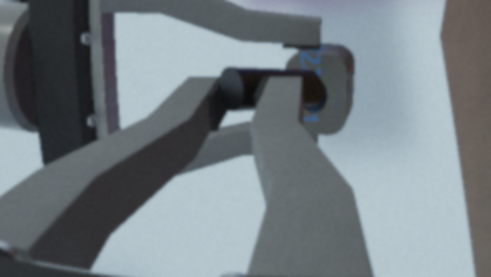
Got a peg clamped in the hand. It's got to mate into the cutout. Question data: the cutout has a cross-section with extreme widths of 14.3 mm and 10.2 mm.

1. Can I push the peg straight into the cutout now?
No. Swing the peg's rear end 17° to the right and 13° toward the bottom of the picture, pivoting on its tip. Roll it 16° clockwise, as seen from its rear end. Shift the peg 2.0 mm to the left and 6.8 mm toward the bottom of the picture. Then push it straight in.
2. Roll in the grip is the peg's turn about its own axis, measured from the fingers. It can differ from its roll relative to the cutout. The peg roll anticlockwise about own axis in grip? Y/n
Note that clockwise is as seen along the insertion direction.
yes
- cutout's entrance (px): [313, 95]
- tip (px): [311, 87]
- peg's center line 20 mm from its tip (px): [280, 88]
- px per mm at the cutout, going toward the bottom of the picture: 2.6
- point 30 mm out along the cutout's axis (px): [295, 121]
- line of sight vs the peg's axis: 29°
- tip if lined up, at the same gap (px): [306, 106]
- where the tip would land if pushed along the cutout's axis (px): [318, 78]
